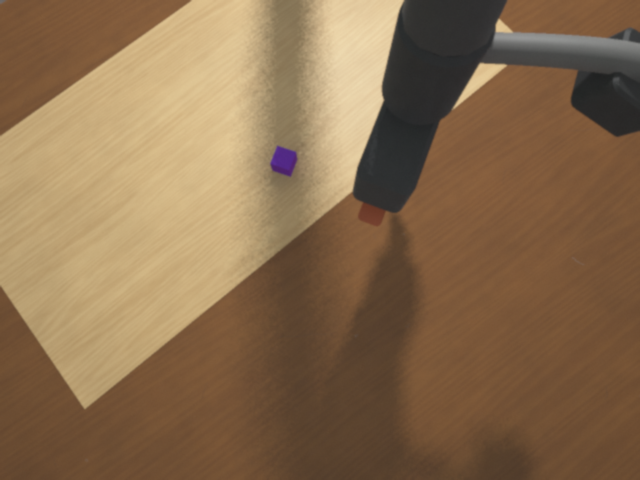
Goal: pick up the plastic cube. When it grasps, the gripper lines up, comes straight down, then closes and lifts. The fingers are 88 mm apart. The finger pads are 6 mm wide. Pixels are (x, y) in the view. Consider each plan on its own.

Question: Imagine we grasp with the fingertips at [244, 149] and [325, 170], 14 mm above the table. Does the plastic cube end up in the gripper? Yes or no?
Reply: Yes

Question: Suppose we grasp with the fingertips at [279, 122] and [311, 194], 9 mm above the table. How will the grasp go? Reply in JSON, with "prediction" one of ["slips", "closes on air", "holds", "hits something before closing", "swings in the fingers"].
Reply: {"prediction": "slips"}

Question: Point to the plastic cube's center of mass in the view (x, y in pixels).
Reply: [284, 161]

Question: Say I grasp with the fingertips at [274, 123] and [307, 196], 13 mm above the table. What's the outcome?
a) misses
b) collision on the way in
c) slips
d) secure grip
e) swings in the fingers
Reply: c

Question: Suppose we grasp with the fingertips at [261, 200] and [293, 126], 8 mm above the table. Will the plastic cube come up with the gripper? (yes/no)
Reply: yes

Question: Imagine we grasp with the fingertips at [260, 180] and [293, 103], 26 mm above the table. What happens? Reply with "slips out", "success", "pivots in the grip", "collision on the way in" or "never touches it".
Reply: never touches it

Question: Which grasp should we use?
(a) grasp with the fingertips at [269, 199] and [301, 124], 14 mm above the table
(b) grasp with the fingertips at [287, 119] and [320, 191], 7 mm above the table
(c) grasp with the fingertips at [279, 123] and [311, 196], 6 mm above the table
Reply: (a)

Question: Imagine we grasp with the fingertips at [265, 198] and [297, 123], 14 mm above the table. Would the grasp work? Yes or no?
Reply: Yes

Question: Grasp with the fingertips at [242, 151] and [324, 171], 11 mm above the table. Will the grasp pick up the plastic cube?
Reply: Yes

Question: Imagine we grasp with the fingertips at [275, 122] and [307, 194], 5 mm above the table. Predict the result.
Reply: It slips out as the fingers close.
